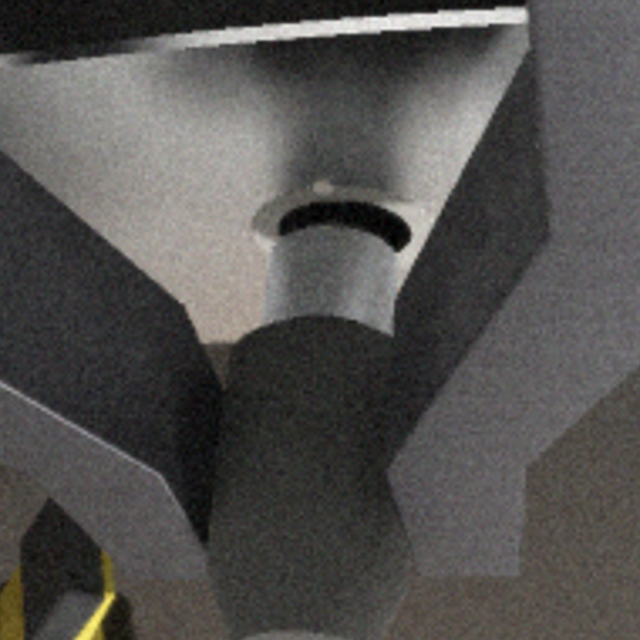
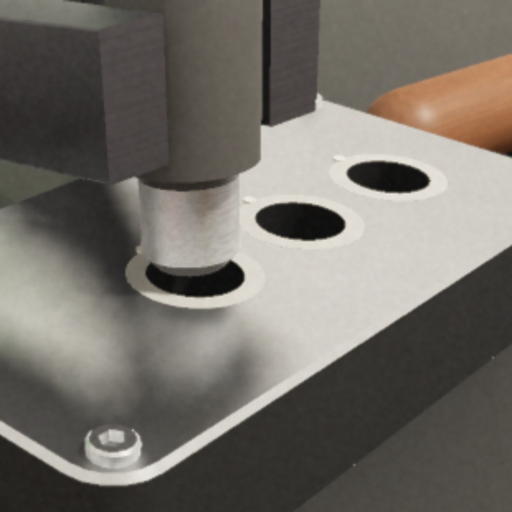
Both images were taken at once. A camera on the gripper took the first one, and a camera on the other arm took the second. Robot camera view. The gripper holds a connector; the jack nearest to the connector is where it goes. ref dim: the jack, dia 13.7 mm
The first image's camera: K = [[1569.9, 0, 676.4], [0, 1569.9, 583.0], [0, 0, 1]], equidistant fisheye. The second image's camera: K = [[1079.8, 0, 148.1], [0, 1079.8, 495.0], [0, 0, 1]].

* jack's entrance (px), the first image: (344, 232)
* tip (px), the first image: (335, 247)
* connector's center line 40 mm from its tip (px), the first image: (304, 623)
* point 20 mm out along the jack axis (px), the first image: (332, 416)
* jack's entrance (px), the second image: (195, 273)
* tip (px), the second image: (191, 262)
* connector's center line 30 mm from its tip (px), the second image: (184, 25)
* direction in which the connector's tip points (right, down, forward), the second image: [0.05, 0.83, 0.56]
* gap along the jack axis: 2 mm
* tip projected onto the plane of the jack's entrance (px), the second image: (190, 275)
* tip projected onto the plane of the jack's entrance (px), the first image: (337, 231)
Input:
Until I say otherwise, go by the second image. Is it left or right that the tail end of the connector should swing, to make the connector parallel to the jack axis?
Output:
right
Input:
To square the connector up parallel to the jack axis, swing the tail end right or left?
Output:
right
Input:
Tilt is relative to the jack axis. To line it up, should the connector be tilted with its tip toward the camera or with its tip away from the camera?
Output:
Tilt it 4° with its tip away from the camera.
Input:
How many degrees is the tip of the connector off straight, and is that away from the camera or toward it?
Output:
4°, toward the camera
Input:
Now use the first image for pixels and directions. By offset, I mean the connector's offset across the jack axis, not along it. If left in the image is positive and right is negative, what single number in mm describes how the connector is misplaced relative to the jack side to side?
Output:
+1 mm
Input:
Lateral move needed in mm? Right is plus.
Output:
1 mm
